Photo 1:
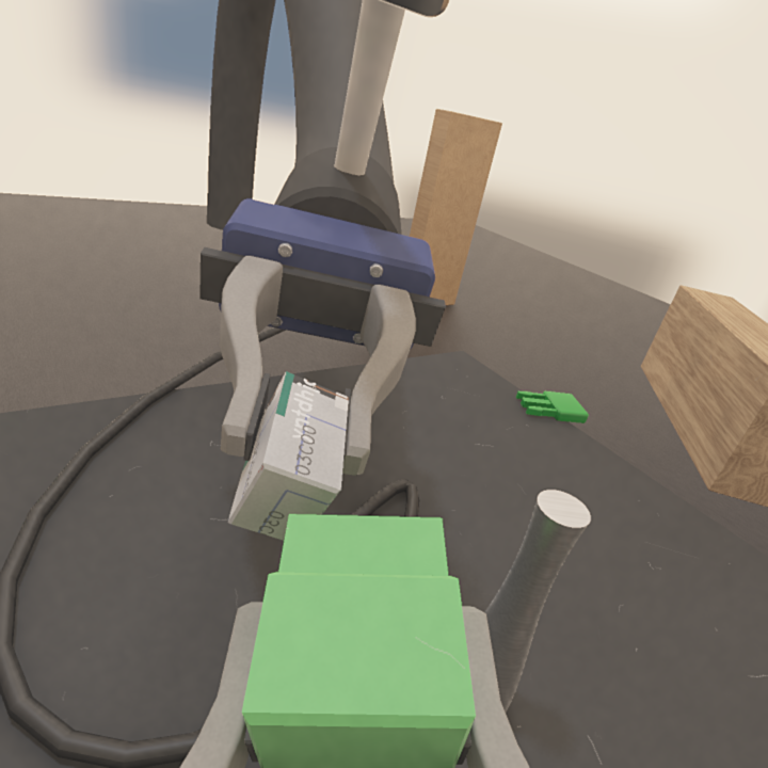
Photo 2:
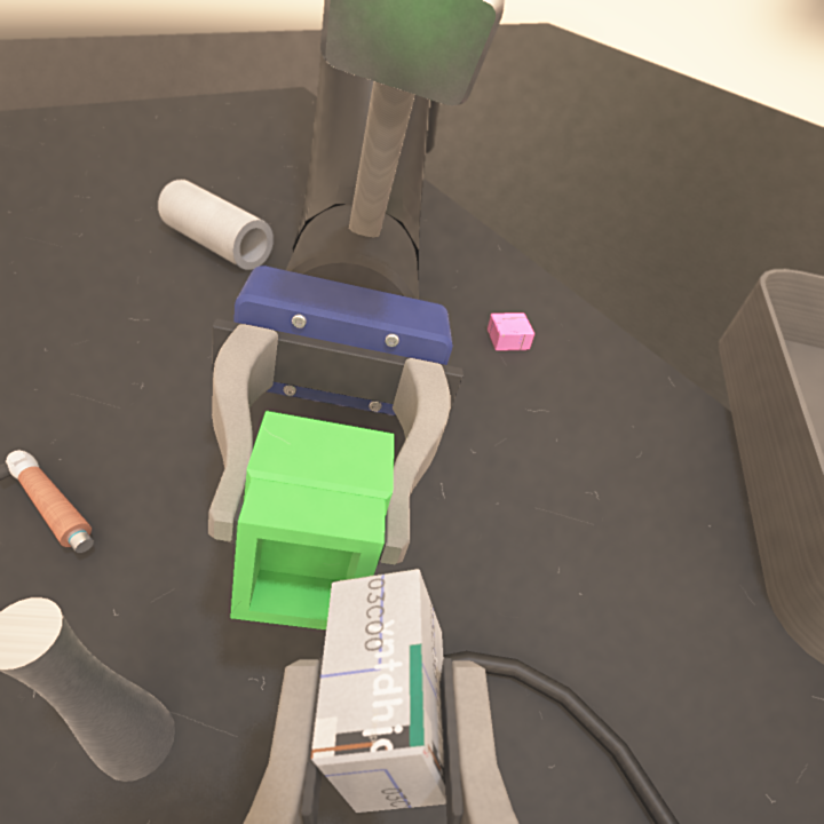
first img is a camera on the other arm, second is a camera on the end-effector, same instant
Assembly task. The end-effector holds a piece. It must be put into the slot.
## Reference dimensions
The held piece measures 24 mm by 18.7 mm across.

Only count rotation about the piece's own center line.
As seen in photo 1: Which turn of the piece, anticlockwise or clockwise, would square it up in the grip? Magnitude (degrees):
15° anticlockwise
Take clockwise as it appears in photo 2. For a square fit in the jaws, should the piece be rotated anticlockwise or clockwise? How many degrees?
15° clockwise
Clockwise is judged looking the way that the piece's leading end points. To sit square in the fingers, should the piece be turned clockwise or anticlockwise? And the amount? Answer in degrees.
15° clockwise
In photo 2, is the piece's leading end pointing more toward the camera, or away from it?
Away
